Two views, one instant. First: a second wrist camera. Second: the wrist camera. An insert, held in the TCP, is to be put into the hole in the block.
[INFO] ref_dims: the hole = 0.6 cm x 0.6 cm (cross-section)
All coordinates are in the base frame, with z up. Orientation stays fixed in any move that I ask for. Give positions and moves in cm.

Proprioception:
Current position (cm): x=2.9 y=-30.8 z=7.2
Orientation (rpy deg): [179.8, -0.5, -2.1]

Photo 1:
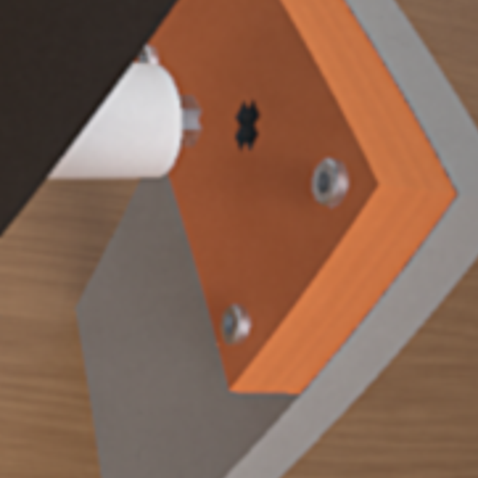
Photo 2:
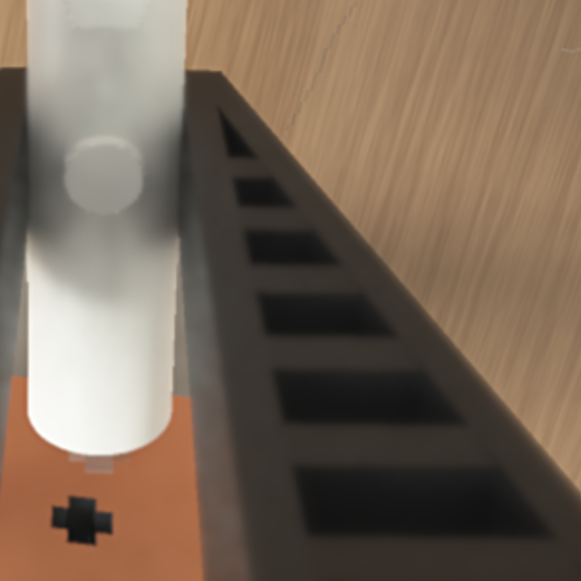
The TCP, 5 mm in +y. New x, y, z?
x=2.9 y=-30.3 z=7.2
